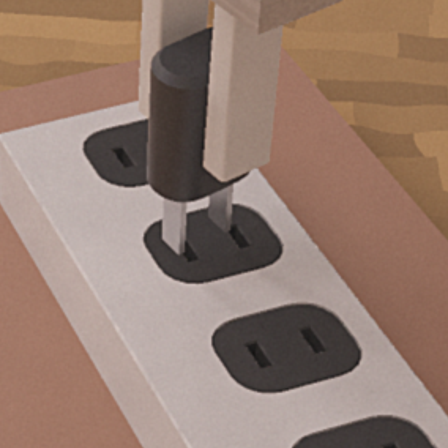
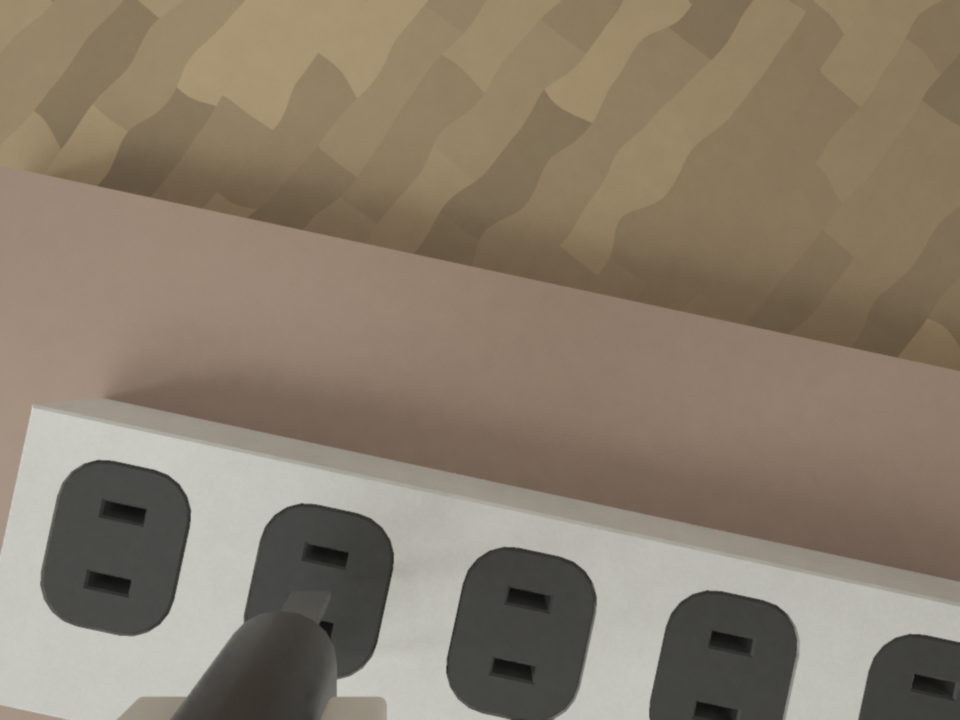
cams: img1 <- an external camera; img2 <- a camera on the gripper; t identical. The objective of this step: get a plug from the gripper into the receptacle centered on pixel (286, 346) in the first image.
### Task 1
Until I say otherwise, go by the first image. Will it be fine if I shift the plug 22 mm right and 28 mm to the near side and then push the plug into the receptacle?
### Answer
Not yet. Swing the plug's tail end 4° to the far side, pivoting on its tip. Turn it 12° clockwise, as seen from its tail end. Then make that move, and push it straight in.

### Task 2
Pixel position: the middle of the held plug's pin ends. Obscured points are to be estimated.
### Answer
[196, 235]

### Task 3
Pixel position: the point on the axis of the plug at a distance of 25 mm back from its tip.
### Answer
[200, 152]

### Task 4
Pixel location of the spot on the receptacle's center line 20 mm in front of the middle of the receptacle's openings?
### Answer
[294, 277]

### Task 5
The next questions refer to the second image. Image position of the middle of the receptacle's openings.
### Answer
[521, 635]

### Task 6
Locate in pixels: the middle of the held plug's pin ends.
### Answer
[312, 631]

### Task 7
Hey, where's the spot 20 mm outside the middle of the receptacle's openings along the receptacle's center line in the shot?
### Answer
[529, 693]

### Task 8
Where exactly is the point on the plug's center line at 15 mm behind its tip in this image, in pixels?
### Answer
[289, 679]

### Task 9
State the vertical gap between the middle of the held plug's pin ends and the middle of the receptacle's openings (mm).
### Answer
5

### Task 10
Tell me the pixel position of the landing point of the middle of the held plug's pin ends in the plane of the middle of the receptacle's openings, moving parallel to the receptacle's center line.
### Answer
[319, 620]

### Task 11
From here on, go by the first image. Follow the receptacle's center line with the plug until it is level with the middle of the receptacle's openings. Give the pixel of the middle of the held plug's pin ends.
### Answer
[195, 251]

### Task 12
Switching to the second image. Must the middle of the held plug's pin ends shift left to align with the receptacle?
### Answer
No
